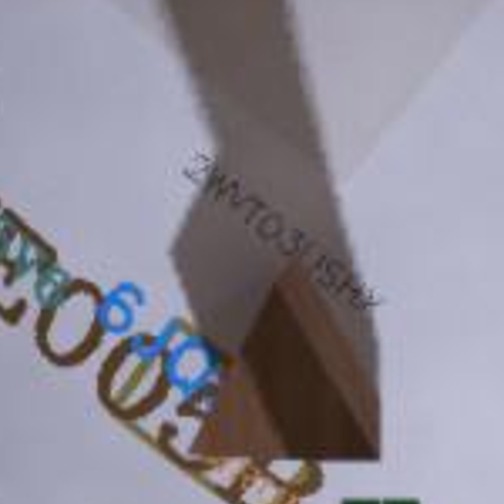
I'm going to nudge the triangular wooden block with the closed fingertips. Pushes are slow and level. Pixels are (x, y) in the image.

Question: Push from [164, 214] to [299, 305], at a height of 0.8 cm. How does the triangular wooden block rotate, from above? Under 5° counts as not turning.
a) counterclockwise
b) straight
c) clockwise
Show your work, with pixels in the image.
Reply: In the image, it goes mostly right.
The center of mass is at [290, 375]. Projected to the push's height, it's at [294, 365].
The push's line passes above the center of mass.
Pushing right, above the center of mass, turns it clockwise.
Answer: c
